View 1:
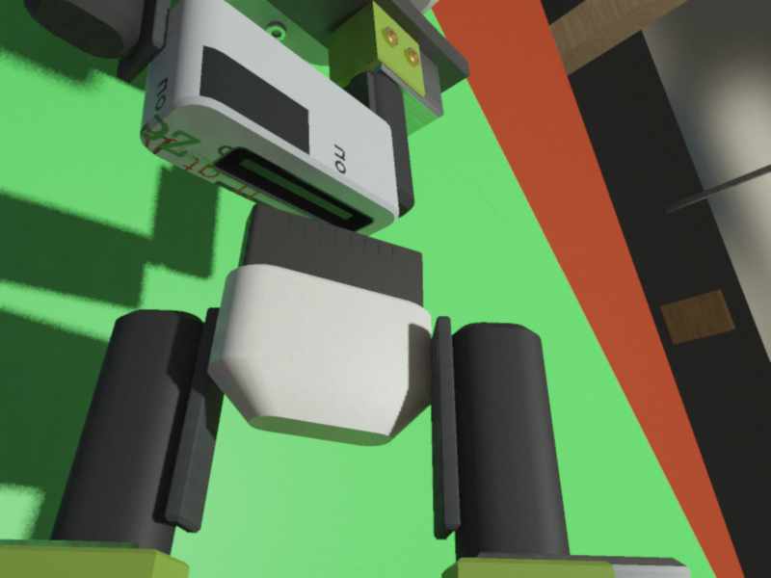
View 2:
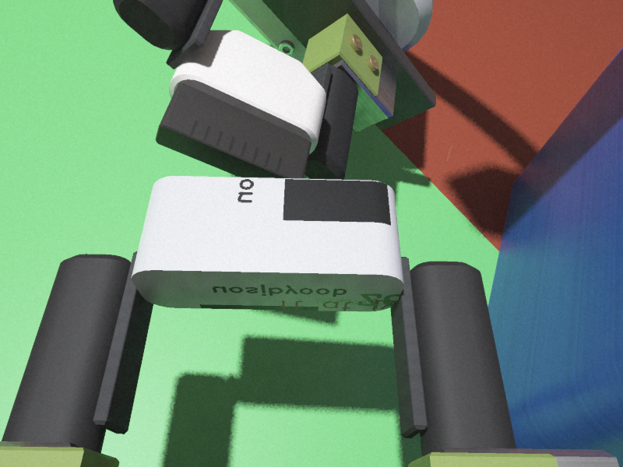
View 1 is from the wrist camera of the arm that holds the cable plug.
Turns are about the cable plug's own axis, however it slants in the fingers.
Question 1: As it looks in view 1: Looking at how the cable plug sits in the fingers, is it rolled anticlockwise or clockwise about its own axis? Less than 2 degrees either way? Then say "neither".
clockwise
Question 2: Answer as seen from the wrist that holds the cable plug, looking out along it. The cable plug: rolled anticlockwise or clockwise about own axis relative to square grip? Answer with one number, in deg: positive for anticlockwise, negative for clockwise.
-23
